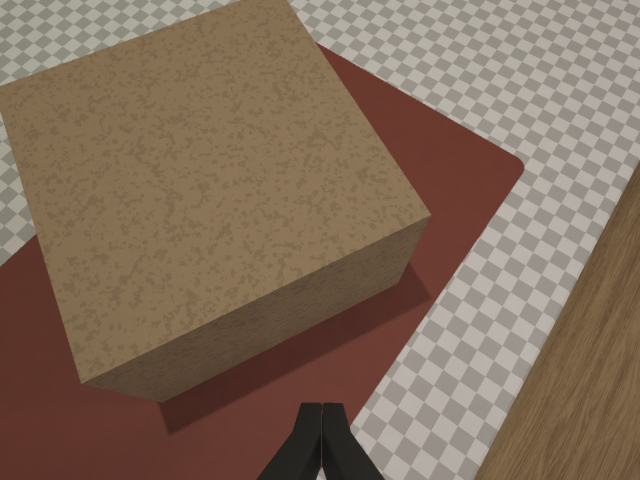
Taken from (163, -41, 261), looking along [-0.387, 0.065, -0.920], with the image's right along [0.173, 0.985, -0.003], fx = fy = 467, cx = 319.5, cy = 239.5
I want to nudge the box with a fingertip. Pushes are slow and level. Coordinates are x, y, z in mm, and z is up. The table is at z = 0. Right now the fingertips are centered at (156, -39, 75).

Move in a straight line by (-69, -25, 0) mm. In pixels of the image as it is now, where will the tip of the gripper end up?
(235, 261)

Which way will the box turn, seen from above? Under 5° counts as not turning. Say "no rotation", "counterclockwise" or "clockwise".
no rotation

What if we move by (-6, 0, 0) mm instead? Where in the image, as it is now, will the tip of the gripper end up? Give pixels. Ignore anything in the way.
(319, 403)
